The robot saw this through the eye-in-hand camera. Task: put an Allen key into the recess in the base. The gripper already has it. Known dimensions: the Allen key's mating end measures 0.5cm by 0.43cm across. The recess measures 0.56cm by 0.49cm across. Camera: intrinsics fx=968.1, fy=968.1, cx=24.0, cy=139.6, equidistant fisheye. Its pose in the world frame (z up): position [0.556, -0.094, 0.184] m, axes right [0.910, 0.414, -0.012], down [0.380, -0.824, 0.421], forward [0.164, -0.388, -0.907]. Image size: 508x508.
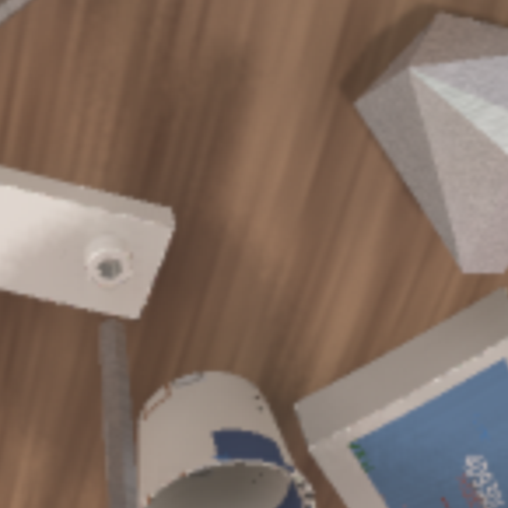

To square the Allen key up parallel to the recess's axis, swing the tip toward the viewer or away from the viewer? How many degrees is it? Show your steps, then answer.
If it were straight, the Allen key would be seen about 36° from end-on
It's seen about 39° from end-on
Its back end leans 39 - 36 = 3° away from the viewer, so its tip points toward the viewer
Answer: away, 3 degrees

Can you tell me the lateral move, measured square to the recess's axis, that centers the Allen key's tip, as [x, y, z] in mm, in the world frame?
[2.9, -2.8, 0.0]

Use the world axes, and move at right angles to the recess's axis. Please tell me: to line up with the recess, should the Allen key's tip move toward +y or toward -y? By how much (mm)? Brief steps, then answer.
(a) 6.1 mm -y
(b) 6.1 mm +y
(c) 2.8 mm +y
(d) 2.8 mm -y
Move to the right ≈ 0.9 mm, along [0.84, 0.54, 0.00]
Move away from the viewer ≈ 3.9 mm, along [0.54, -0.84, 0.00]
y: 0.9 × 0.54 + 3.9 × -0.84 = -2.8 mm
Answer: d

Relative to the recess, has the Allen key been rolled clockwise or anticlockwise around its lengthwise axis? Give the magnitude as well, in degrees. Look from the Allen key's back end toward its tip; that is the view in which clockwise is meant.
Hard to tell from this view: probably between 44 degrees clockwise and 3 degrees clockwise. I'd look again from closer, or from another side.

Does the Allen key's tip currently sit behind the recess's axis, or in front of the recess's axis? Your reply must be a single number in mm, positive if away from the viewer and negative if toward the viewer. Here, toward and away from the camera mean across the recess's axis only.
-3.9

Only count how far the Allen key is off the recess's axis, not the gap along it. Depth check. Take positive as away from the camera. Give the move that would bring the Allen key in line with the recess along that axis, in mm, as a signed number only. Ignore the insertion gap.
+3.9

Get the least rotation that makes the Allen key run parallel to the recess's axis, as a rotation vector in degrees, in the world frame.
[-3, 0, 0]

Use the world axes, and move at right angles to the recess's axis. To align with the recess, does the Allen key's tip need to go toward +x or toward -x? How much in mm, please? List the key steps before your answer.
Move to the right ≈ 0.9 mm, along [0.84, 0.54, 0.00]
Move away from the viewer ≈ 3.9 mm, along [0.54, -0.84, 0.00]
x: 0.9 × 0.84 + 3.9 × 0.54 = 2.9 mm
Answer: +x, 2.9 mm

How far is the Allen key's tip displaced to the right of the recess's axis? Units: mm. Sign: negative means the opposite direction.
-0.9
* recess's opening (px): (109, 268)
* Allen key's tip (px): (111, 328)
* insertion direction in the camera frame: [0.01, -0.42, 0.91]
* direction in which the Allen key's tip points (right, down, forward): [0.03, -0.47, 0.88]
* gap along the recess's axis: 26.1 mm
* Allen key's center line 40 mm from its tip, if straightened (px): (127, 482)
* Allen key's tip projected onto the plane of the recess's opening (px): (103, 253)
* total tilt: 3 degrees
